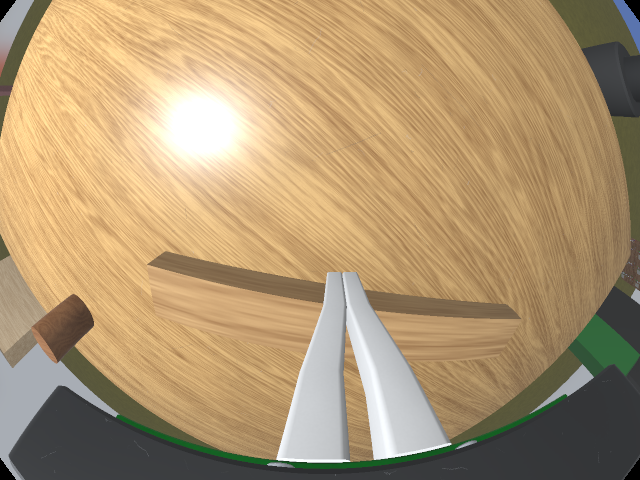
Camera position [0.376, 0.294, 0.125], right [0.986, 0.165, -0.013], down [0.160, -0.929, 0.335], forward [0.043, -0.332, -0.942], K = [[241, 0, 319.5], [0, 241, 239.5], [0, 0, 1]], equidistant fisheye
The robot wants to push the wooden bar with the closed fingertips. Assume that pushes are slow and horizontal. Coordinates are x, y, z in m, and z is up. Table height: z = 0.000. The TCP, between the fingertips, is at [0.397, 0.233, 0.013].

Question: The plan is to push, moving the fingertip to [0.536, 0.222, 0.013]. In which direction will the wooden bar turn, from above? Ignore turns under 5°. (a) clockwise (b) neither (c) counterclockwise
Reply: b
